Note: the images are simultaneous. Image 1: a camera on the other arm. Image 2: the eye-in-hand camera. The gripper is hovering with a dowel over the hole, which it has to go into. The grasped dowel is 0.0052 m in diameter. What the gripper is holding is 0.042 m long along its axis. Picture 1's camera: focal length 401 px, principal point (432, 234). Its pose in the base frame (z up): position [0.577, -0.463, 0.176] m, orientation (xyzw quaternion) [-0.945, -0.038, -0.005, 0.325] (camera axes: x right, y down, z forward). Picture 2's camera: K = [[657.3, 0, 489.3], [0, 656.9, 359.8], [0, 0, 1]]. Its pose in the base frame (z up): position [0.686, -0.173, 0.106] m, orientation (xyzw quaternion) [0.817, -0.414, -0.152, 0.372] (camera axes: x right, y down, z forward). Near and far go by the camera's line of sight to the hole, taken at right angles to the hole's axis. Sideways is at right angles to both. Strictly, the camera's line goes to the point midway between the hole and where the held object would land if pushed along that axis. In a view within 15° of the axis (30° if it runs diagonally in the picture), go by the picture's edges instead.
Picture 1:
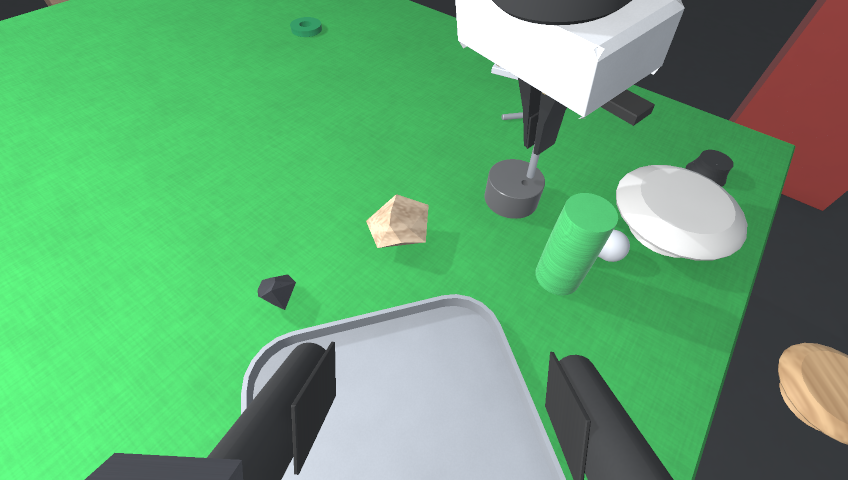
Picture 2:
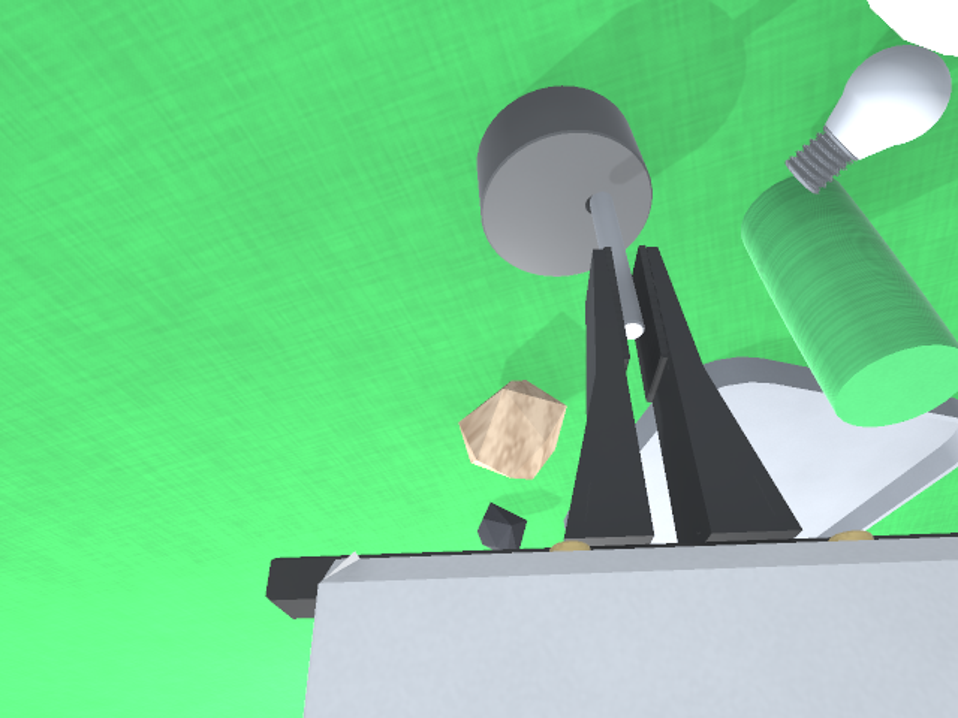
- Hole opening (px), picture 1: (525, 182)
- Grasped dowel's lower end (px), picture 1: (530, 176)
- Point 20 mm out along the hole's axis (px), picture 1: (531, 161)
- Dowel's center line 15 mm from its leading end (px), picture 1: (534, 159)
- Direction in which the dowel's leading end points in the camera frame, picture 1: [0.00, 0.63, 0.78]
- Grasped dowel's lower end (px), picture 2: (600, 200)
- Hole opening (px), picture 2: (597, 204)
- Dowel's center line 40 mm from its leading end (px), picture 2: (629, 325)
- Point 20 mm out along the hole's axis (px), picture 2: (612, 257)
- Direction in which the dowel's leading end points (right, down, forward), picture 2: [-0.02, -0.75, 0.67]
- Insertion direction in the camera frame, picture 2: [-0.06, -0.73, 0.68]
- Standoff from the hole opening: 4 mm
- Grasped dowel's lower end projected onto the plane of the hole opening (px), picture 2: (597, 190)
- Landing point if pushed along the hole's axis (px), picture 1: (528, 180)

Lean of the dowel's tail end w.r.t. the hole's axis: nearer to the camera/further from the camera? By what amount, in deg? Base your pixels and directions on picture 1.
0°

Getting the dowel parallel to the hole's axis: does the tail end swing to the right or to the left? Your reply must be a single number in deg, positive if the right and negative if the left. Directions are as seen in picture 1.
2

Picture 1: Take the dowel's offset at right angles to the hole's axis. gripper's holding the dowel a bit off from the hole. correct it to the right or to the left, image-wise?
to the left

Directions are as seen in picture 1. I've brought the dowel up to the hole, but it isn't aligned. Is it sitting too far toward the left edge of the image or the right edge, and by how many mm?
The right edge, 2 mm

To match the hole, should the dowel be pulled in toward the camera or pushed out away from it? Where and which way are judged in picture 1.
Pulled in
